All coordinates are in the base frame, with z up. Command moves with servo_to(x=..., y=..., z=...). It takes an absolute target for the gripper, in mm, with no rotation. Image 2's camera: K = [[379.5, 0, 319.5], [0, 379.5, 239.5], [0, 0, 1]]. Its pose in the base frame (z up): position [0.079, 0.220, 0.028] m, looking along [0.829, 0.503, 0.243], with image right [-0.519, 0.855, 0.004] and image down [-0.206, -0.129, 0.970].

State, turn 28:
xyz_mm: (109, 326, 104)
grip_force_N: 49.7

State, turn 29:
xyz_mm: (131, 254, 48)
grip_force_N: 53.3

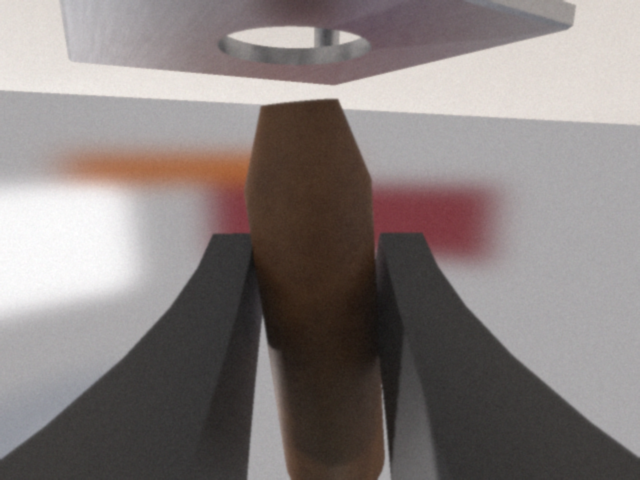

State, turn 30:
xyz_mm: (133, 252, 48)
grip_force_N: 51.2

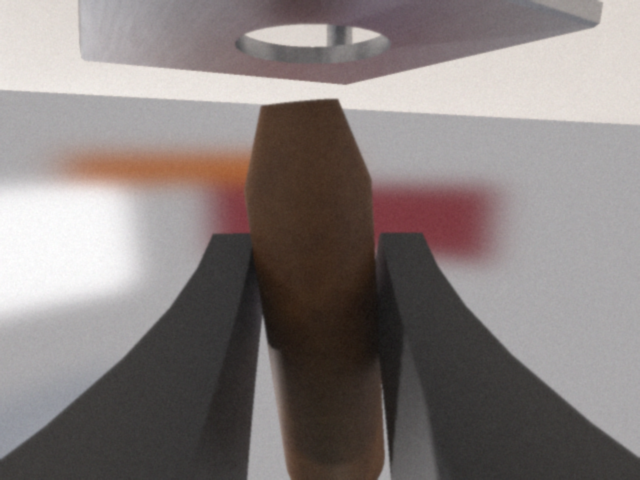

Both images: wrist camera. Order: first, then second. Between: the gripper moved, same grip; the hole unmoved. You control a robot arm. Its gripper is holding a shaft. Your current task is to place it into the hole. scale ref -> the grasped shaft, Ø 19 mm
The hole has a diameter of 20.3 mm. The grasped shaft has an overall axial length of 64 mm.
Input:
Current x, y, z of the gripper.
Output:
(133, 252, 48)
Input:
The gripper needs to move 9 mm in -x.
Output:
servo_to(x=124, y=252, z=48)
